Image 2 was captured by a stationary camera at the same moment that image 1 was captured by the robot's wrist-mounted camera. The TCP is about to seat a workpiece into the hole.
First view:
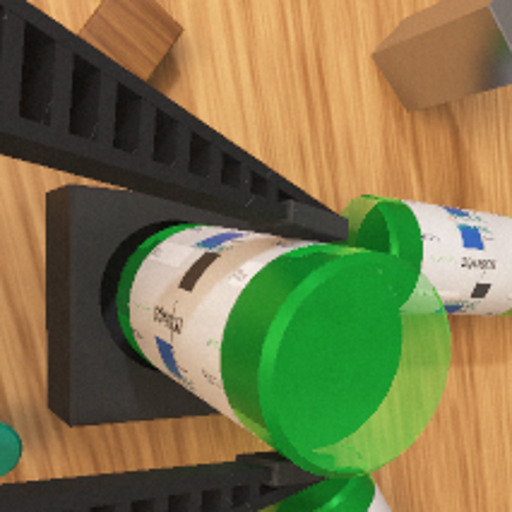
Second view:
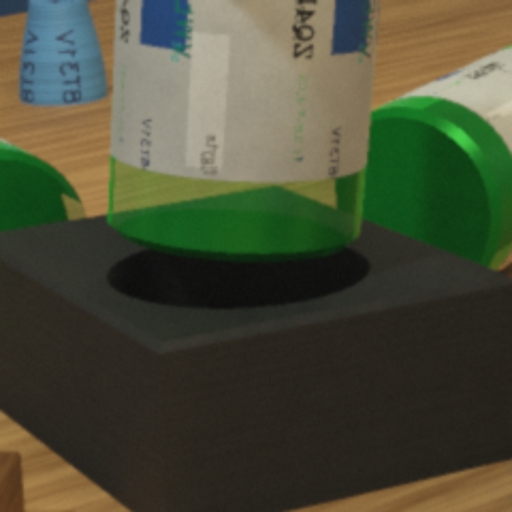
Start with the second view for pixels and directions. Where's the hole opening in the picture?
[237, 269]
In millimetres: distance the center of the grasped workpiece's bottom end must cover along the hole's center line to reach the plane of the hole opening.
6.8 mm
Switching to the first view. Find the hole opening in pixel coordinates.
[179, 298]
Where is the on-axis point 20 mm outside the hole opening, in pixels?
[203, 301]
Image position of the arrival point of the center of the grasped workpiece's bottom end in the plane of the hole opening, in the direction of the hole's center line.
[184, 298]
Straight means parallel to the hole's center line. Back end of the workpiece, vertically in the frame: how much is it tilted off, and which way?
5.6°, down
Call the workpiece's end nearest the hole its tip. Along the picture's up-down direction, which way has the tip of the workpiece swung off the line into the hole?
Upward
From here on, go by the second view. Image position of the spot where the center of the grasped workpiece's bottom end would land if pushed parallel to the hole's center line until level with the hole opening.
[234, 268]
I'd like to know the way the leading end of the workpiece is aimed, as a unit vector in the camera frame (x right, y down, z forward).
[-0.03, 0.94, 0.35]
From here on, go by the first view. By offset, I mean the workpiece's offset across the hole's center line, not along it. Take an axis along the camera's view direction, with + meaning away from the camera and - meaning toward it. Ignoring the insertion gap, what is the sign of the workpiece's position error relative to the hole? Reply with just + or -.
+
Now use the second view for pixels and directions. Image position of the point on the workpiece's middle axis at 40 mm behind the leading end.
[246, 20]
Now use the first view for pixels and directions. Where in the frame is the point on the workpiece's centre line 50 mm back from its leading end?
[261, 327]
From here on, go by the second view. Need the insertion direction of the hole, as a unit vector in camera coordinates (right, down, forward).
[0.06, 0.92, 0.38]
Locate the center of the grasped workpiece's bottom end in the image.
[232, 233]
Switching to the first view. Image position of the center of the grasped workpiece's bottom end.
[191, 299]
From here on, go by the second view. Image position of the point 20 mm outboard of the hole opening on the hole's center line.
[234, 166]
